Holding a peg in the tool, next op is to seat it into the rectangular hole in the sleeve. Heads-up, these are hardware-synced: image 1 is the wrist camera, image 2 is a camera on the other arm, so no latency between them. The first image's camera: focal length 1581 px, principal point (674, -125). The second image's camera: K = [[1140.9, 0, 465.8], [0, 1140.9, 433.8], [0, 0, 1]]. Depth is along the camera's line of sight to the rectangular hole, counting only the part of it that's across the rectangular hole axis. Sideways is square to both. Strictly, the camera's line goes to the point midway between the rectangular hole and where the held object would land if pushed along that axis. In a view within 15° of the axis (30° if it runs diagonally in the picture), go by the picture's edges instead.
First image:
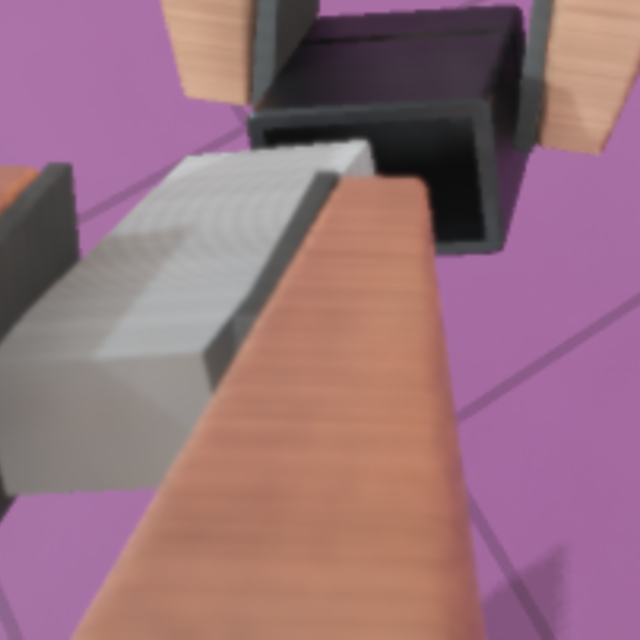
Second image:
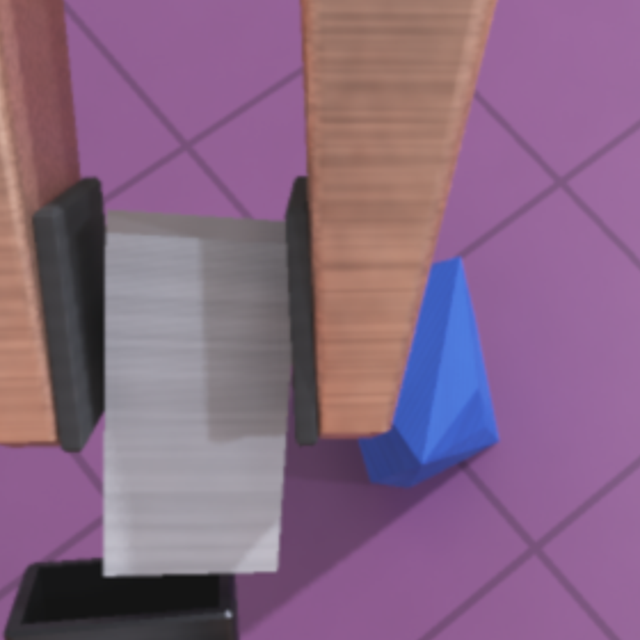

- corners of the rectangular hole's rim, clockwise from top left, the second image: (38, 567), (219, 552), (219, 607), (20, 624)

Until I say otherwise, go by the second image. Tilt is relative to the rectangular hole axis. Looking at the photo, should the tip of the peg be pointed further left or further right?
It should be pointed further right.

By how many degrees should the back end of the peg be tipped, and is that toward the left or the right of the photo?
6.0°, toward the left.
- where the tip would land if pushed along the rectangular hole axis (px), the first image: (300, 180)
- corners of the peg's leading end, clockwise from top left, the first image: (187, 156), (367, 140), (389, 246), (211, 259)
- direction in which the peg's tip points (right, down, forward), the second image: [-0.12, 0.93, 0.36]
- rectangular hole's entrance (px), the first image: (375, 185)
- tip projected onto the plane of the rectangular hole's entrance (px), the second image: (192, 585)

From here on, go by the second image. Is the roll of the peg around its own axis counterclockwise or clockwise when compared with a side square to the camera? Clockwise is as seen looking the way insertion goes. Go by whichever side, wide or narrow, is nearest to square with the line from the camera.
counterclockwise

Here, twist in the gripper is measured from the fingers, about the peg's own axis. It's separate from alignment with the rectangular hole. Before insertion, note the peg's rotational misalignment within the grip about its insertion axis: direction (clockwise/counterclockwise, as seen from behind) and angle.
Counterclockwise, 9.7°

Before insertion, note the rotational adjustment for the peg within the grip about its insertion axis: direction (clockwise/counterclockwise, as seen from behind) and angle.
Clockwise, 9.7°
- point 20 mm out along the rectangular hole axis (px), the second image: (104, 388)

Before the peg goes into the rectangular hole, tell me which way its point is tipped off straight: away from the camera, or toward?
Away

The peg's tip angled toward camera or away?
away
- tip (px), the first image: (288, 201)
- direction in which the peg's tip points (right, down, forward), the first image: [0.14, -0.25, 0.96]

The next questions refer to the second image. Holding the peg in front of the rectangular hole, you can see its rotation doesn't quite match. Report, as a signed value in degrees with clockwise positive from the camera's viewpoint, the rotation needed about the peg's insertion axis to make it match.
+4.3 degrees

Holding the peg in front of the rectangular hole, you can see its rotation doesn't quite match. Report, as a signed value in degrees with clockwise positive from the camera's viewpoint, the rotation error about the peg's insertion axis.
-4.3 degrees
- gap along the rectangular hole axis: 3.7 mm
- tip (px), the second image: (189, 550)

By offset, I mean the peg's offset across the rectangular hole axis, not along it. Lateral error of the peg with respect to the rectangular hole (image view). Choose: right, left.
Right

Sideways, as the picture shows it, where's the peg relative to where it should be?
Too far right
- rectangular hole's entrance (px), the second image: (125, 586)
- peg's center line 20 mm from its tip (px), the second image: (196, 349)
